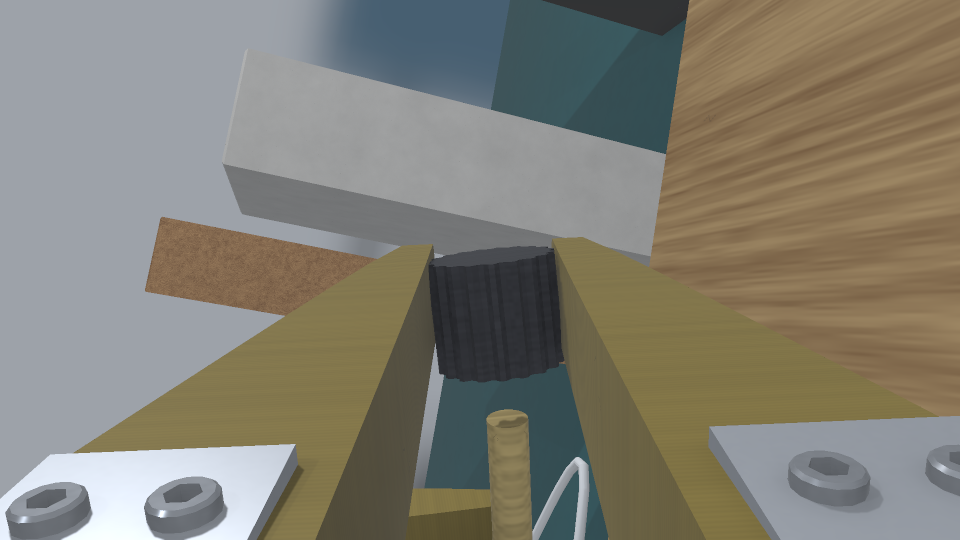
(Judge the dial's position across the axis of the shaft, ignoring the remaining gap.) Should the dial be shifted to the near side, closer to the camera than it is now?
No

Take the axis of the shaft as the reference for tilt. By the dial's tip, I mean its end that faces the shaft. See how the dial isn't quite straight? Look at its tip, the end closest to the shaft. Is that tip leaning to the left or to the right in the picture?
Right

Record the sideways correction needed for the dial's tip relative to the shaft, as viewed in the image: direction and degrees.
Left, 3°

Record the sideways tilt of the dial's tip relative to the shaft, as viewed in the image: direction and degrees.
Right, 3°

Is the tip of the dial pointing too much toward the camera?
Yes

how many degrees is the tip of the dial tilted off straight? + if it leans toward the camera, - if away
+6°

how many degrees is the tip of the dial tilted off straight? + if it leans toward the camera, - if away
+6°
